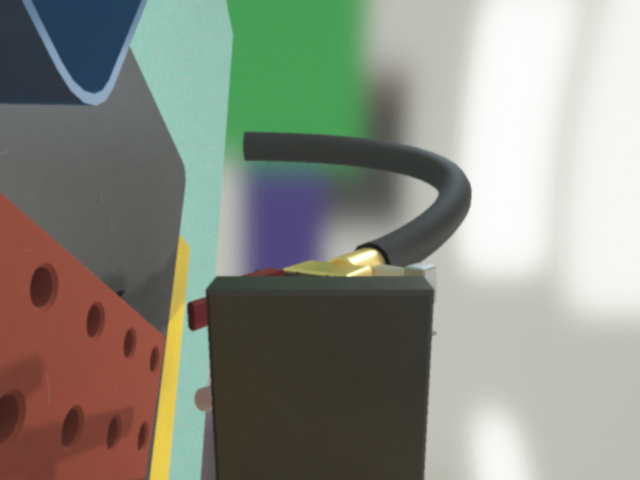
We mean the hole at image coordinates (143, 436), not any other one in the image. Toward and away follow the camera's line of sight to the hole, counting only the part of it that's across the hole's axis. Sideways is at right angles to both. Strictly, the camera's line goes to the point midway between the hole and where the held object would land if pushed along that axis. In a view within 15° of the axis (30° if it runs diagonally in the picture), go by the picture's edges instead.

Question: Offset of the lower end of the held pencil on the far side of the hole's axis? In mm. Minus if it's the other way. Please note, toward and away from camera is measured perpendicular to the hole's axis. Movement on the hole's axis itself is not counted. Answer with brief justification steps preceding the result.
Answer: Leading end at (200, 400), hole at (143, 436)
Gap along the axis ≈ 22.3 mm
Pushed straight in, it lands at (148, 400)
Its miss has a component of 0.7 px to the far side
Scale that way ≈ 0.77 px/mm
Offset = 0.7 / 0.77 = 0.9 mm
Answer: 0.9

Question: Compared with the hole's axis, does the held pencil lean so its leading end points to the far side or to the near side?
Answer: Far side

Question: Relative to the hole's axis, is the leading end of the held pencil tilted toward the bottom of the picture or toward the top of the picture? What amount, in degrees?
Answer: Down, 10°

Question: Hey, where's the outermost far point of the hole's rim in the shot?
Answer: (147, 436)

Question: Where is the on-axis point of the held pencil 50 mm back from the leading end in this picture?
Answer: (297, 372)

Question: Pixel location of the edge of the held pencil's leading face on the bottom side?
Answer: (201, 409)

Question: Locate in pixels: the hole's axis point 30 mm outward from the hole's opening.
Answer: (215, 436)

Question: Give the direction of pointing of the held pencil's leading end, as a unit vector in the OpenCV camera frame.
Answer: [-0.85, 0.35, 0.39]

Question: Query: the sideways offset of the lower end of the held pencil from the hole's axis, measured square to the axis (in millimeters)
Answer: 14.4 mm
